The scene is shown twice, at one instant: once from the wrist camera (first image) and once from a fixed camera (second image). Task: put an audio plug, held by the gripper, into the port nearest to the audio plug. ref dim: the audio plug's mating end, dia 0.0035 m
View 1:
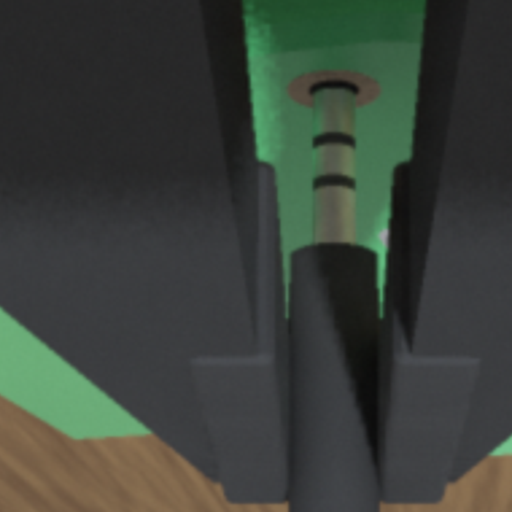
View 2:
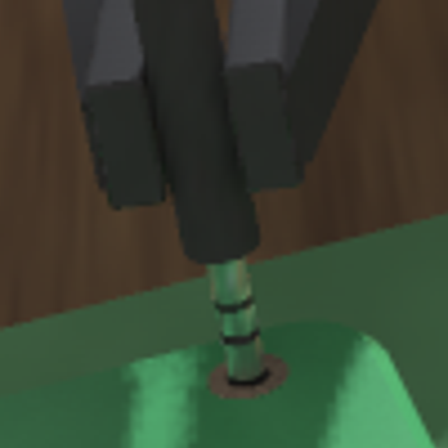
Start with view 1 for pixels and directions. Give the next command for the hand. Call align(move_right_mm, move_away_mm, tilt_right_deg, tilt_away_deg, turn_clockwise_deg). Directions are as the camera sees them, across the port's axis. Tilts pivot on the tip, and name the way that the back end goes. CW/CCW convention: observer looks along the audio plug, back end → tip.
align(0.0, 0.1, 0, 0, 0)
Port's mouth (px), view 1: (334, 90)
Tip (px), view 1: (334, 91)
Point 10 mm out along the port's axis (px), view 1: (334, 208)
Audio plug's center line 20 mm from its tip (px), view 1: (334, 330)
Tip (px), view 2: (248, 374)
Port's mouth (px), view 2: (248, 376)
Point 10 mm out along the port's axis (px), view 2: (229, 283)
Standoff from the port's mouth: 0.2 mm
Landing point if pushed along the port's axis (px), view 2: (248, 375)
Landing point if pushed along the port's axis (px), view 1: (334, 89)
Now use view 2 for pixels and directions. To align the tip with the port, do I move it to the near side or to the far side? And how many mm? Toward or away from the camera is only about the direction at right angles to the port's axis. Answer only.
0.1 mm to the near side
